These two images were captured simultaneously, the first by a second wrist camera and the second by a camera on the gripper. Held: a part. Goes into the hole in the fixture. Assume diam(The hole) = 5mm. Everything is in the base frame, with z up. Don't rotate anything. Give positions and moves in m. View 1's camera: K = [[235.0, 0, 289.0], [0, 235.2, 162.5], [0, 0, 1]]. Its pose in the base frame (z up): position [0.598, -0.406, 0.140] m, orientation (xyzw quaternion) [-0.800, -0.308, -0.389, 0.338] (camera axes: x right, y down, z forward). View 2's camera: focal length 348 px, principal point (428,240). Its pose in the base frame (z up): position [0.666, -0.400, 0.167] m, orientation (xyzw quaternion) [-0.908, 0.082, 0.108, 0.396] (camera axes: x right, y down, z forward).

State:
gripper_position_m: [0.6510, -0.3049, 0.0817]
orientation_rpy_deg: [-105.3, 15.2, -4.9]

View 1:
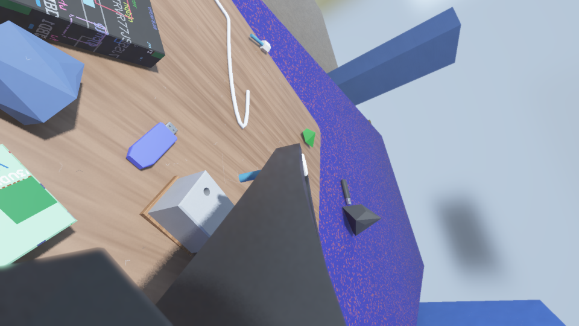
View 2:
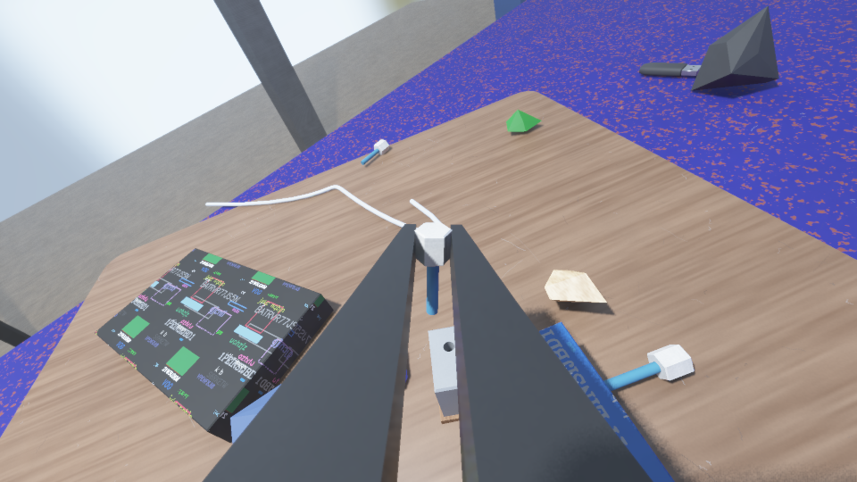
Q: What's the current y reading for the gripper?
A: -0.3049 m
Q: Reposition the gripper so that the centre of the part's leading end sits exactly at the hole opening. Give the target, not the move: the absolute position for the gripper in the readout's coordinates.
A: [0.6514, -0.3052, 0.0544]
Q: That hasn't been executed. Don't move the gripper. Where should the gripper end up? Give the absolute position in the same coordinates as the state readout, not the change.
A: [0.6510, -0.3049, 0.0817]
